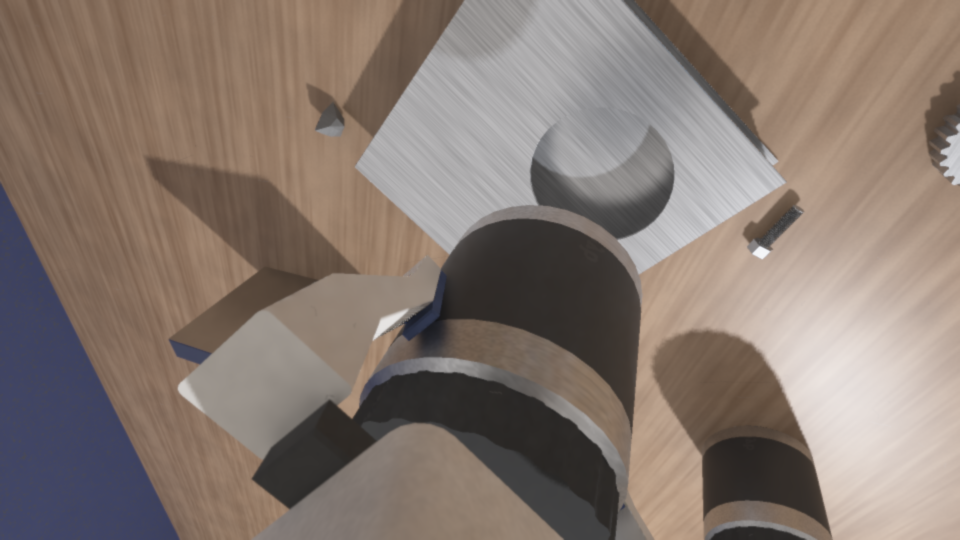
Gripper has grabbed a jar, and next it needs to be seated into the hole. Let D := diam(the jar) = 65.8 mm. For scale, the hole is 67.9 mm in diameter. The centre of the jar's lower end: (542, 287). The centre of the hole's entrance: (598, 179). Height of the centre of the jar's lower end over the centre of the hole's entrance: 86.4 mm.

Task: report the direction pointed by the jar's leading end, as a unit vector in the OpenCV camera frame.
[0.31, -0.57, 0.76]
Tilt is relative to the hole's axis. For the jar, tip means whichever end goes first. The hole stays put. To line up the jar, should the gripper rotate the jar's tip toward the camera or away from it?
Rotate the tip 2° away from the camera.
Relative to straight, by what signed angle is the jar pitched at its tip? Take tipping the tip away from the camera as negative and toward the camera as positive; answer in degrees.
+2°
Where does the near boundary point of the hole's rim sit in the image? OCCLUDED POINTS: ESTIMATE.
(626, 111)
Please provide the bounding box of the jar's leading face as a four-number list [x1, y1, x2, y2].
[458, 208, 635, 351]
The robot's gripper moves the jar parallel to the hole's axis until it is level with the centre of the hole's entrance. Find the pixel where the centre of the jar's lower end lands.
(585, 187)
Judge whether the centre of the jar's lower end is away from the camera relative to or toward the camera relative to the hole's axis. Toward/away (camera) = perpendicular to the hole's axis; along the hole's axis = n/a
Away
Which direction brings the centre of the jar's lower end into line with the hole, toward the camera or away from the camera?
Toward
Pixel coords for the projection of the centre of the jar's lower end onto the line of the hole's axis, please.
(559, 278)
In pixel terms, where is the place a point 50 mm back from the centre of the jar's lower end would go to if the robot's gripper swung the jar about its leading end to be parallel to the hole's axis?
(496, 393)
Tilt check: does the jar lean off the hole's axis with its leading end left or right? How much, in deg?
Left, 3°
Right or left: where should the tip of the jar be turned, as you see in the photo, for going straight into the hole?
right
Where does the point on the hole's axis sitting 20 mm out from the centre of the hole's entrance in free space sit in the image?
(591, 196)
